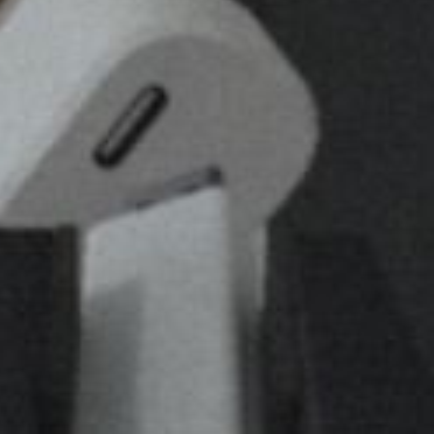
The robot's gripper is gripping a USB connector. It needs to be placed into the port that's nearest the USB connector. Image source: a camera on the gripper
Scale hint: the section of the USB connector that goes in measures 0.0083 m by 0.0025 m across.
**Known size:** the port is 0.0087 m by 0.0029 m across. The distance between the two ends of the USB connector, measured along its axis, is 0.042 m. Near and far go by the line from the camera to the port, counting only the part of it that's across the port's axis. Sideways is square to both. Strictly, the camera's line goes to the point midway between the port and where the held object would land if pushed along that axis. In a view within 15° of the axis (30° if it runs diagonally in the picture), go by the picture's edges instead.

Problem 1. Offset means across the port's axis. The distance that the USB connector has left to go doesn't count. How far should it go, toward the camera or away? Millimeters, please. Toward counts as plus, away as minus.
-1.2 mm

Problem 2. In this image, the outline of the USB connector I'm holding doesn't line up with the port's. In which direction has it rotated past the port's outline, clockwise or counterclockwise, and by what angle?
Clockwise, 29°.

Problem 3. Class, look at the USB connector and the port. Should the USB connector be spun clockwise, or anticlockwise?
anticlockwise

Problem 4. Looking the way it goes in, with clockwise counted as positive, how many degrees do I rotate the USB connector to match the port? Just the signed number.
-29

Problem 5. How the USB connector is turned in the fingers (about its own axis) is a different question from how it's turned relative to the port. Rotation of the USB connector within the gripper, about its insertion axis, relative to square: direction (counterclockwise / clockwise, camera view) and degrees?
counterclockwise, 22°

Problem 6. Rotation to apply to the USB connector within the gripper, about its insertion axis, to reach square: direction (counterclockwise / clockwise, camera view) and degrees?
clockwise, 22°

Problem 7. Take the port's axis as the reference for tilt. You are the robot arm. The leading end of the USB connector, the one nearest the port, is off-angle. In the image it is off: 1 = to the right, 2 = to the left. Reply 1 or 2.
1
